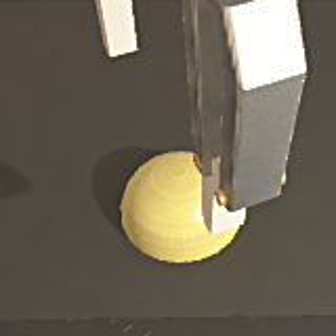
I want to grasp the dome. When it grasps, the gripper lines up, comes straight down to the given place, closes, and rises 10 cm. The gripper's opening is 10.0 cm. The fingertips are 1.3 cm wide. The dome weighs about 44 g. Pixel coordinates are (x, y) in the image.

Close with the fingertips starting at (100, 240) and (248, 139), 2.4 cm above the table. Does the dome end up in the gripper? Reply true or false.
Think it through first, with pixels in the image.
Way in: clear.
The fingers overlap it by 0.9 cm from their tips.
They meet a corner or a slope.
That's too steep for friction to hold.
Answer: false
